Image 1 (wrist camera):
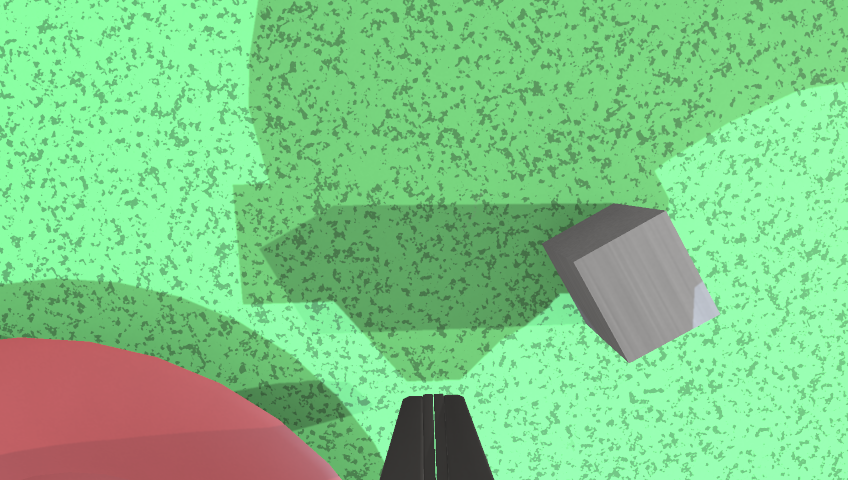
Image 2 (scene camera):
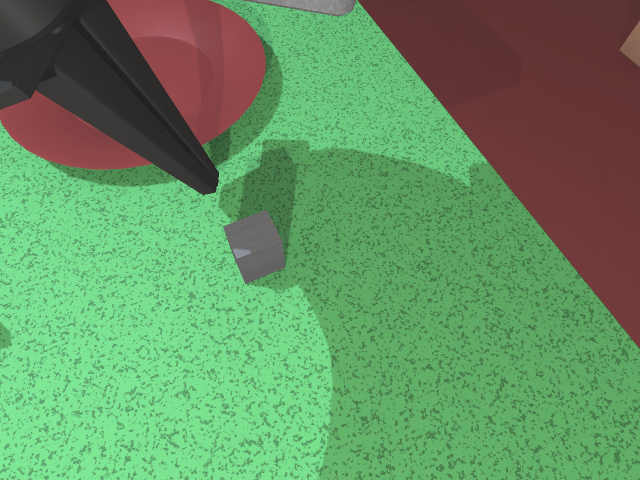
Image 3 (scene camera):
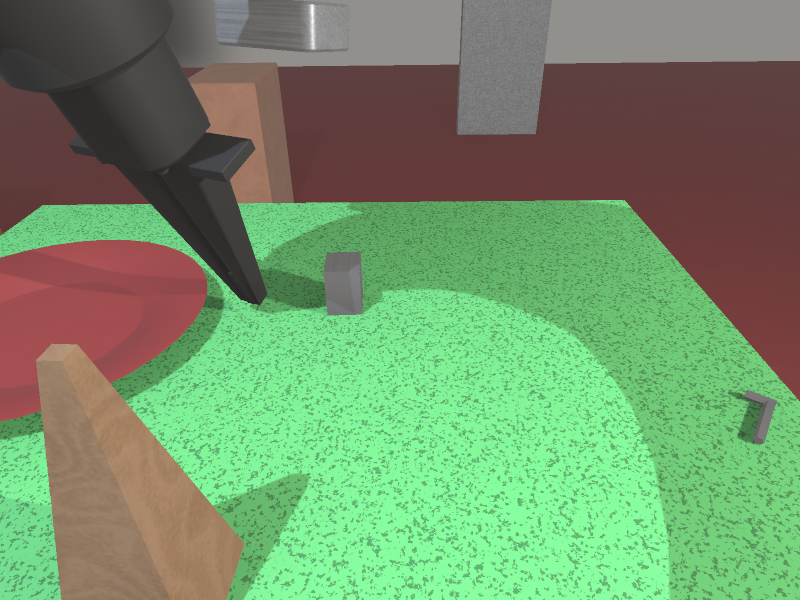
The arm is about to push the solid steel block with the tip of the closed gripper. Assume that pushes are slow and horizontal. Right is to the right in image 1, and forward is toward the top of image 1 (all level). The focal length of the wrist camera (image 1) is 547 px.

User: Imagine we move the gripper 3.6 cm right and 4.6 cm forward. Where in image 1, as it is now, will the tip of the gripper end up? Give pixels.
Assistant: (589, 217)

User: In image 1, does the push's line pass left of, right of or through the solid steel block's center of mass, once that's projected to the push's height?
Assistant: Left of it

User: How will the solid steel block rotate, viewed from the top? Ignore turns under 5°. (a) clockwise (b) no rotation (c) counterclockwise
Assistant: a
